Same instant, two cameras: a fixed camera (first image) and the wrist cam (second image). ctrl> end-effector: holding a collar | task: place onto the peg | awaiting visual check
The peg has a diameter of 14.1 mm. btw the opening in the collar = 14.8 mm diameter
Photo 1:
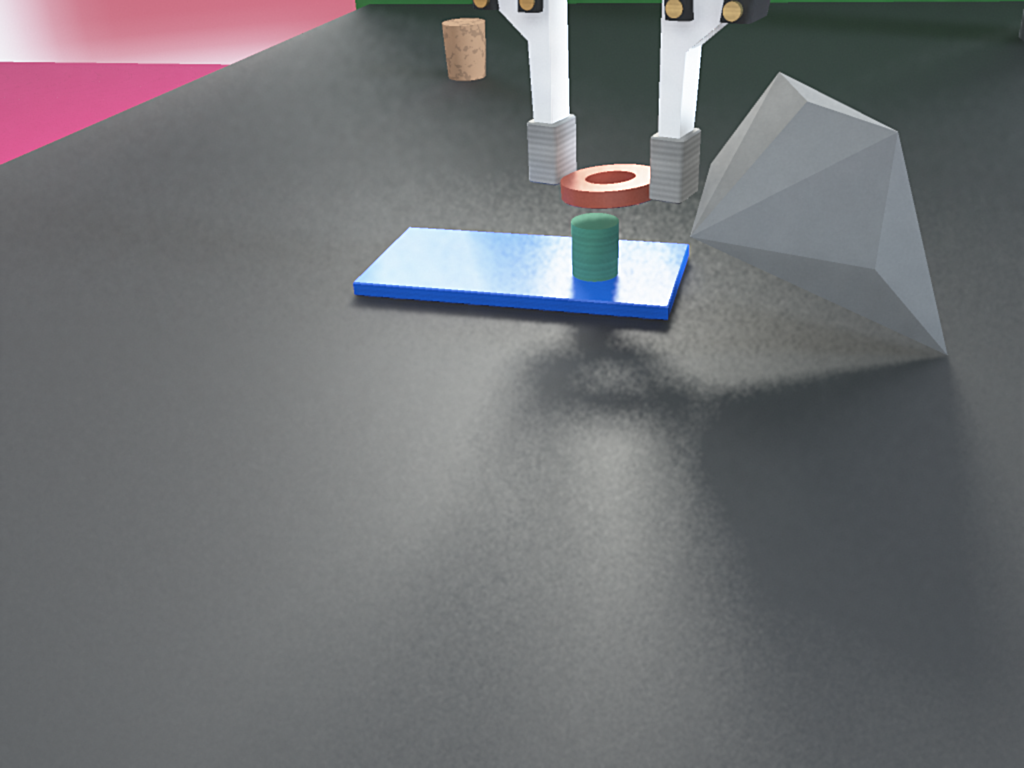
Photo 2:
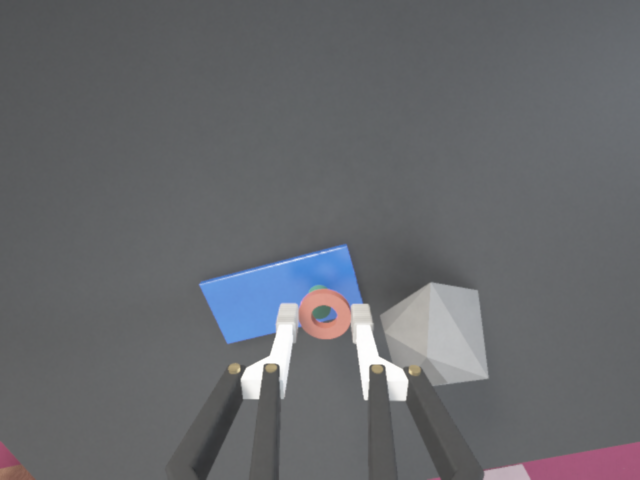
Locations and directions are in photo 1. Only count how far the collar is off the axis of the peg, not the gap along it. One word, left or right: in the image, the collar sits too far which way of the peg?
right
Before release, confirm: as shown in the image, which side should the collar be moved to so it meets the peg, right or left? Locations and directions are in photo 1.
Left
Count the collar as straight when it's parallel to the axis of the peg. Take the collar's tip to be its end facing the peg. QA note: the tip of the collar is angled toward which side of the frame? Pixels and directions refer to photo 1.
Right
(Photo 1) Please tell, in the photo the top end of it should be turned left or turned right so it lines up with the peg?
right
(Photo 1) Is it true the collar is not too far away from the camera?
No
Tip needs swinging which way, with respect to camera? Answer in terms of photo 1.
Away from the camera.
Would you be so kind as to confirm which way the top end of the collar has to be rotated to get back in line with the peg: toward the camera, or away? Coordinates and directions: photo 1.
Toward
